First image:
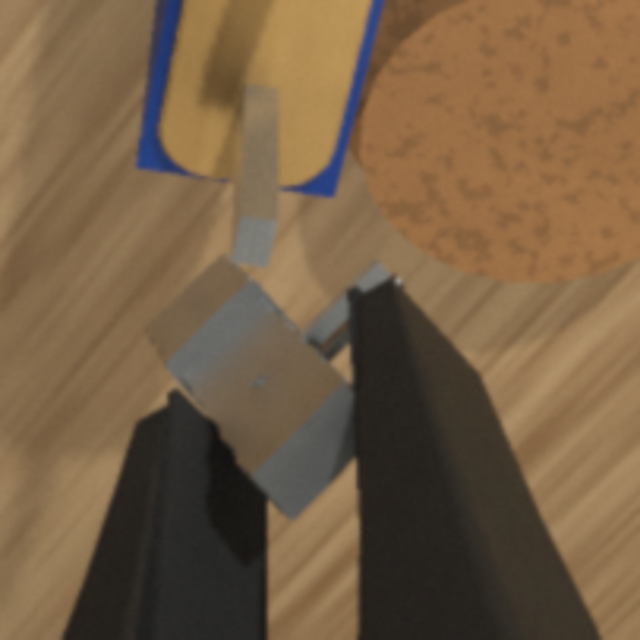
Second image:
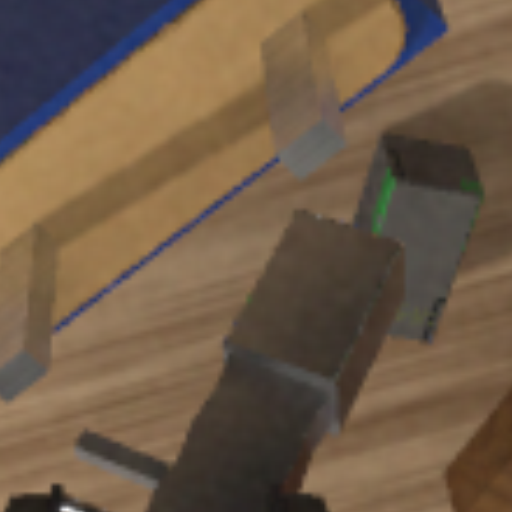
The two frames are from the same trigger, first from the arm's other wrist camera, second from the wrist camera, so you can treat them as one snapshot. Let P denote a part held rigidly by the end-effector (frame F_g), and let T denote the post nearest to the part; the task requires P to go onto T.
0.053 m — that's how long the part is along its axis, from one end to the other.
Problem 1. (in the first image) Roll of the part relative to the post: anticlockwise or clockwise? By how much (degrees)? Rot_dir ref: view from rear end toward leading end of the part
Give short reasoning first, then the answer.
Across its leading end, its midline runs from (170, 362) to (252, 282)
Matched to the post, that would run from (204, 379) to (219, 265)
So it's rolled about 40° clockwise
Final answer: 40 degrees clockwise

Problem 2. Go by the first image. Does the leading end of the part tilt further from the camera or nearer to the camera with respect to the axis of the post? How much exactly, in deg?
32 degrees further

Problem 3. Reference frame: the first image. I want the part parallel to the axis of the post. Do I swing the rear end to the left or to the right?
left

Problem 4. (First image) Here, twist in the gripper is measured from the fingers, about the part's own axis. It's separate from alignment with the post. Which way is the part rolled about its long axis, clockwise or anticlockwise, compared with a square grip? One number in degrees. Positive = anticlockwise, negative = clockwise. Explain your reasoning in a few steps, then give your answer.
Across its leading end, its midline runs from (170, 362) to (252, 282)
Square in the fingers, that would run from (166, 356) to (256, 288)
So it's rolled about 7° anticlockwise
Final answer: +7

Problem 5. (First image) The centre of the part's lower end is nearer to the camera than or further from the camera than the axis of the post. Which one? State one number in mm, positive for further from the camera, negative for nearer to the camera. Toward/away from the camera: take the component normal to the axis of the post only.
-0.8
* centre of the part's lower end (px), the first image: (211, 322)
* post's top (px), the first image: (254, 241)
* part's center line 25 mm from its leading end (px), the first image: (254, 373)
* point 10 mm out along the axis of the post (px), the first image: (253, 303)
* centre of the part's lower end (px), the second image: (351, 251)
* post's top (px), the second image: (311, 150)
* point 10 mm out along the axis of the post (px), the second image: (320, 202)
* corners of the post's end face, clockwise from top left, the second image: (274, 155), (322, 119), (347, 144), (300, 180)
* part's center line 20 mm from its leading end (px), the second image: (269, 410)
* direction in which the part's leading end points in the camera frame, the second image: [0.46, -0.62, 0.64]
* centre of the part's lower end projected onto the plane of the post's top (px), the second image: (336, 176)
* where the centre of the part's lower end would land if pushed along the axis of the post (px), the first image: (216, 235)

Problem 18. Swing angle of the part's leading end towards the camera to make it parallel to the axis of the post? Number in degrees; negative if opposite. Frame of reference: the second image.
-14
